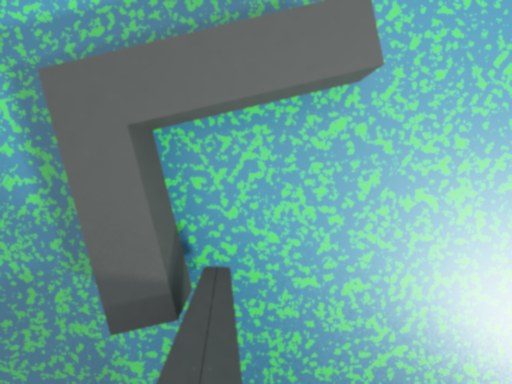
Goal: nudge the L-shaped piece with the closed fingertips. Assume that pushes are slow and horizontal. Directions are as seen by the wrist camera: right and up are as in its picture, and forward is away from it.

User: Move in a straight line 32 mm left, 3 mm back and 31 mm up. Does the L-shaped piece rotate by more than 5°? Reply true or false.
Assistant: true
